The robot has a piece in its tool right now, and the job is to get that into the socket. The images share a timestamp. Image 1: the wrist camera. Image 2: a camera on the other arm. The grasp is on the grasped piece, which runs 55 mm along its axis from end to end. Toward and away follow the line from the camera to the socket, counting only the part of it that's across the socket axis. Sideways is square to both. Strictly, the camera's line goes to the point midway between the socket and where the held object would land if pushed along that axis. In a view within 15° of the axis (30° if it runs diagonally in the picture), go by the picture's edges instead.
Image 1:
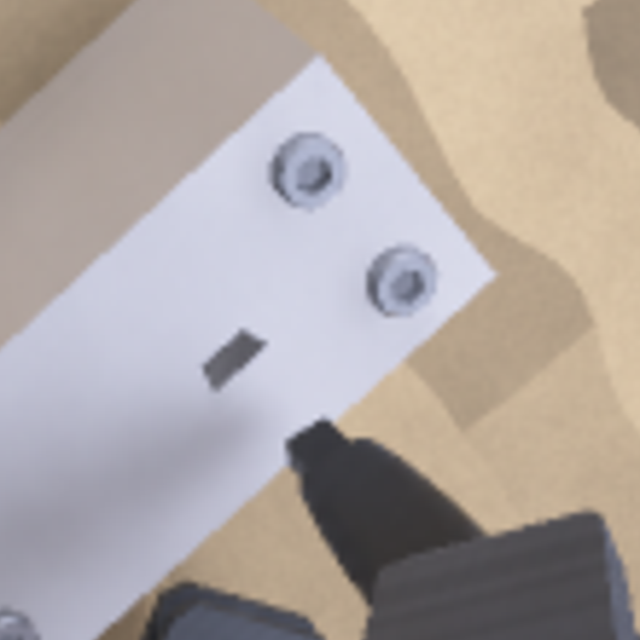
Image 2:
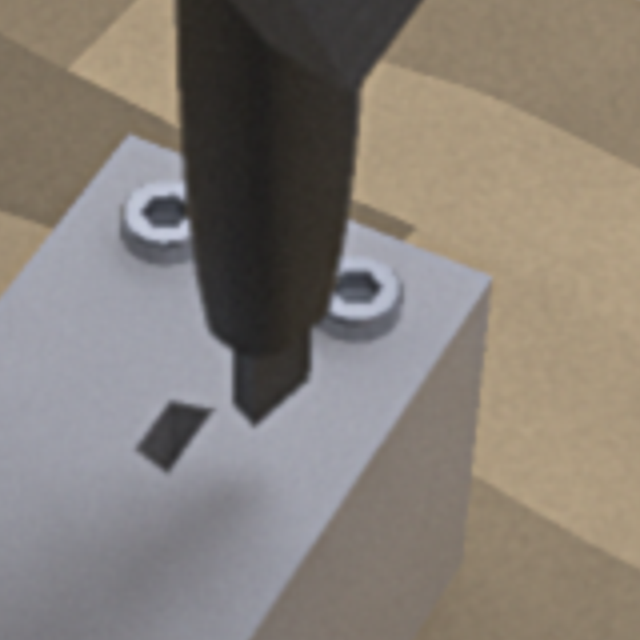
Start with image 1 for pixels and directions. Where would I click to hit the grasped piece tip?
(309, 437)
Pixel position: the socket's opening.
(231, 358)
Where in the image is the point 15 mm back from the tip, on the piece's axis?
(397, 537)
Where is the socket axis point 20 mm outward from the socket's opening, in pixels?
(343, 488)
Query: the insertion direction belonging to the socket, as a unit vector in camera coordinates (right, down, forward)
[-0.38, -0.52, 0.77]
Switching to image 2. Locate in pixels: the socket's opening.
(171, 433)
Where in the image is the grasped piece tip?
(268, 396)
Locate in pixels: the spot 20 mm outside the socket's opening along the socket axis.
(162, 146)
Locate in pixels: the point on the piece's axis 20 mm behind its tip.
(270, 88)
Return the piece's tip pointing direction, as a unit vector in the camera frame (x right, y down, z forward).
[0.01, 0.52, 0.86]
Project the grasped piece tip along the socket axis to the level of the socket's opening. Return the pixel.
(267, 468)
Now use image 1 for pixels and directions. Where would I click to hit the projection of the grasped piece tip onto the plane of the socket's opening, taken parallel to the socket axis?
(279, 403)
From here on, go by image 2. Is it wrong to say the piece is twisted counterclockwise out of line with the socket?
Yes
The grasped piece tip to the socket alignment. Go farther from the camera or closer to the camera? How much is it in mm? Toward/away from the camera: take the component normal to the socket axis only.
Farther, 2.5 mm
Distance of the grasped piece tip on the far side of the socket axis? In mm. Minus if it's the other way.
-2.5
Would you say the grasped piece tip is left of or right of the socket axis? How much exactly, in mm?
Right, 5.0 mm
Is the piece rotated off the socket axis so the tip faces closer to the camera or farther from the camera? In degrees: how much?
0°
